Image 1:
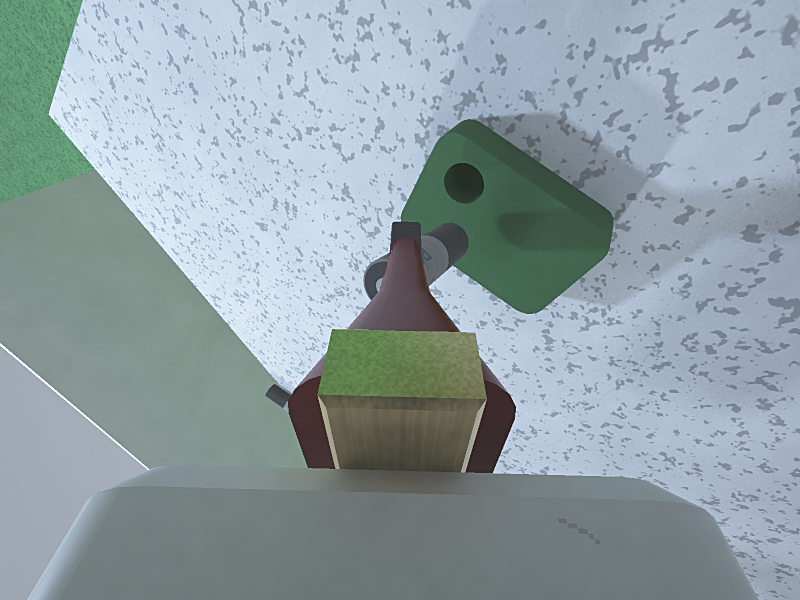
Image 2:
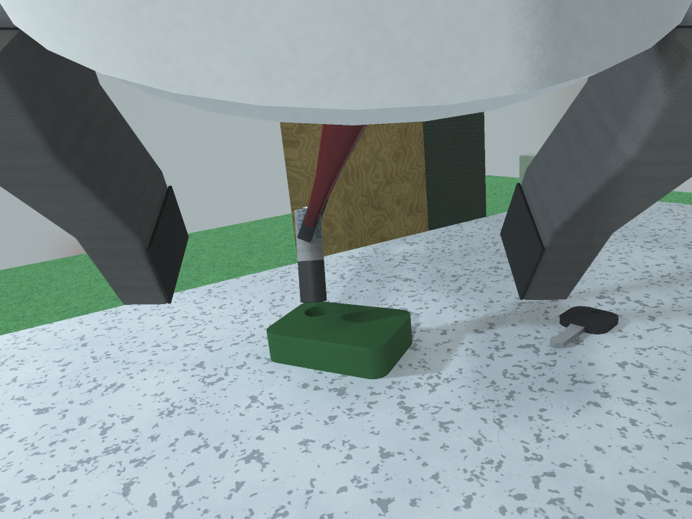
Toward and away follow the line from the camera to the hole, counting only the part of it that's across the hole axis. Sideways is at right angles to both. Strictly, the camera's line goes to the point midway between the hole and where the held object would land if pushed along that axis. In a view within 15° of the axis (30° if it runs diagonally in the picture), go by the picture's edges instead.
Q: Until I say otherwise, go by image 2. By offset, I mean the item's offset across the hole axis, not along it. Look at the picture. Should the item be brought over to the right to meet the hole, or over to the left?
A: right
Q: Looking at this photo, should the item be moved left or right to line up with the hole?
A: It should be moved right.
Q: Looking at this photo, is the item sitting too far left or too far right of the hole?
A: It's sitting too far left.
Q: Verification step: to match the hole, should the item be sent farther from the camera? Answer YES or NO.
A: YES
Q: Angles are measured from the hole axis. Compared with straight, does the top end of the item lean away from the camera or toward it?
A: away
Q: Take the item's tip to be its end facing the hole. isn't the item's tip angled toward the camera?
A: yes
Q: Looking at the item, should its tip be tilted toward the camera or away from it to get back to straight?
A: away
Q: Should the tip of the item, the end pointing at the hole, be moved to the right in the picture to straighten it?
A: Yes
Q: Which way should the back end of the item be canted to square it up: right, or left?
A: It should be canted left.
